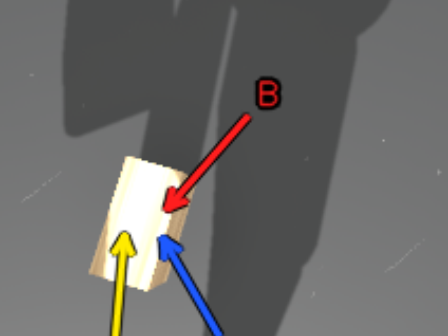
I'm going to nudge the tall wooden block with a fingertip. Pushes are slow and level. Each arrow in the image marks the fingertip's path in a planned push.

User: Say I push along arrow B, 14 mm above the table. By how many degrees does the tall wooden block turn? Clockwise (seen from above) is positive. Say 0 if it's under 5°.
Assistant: 0
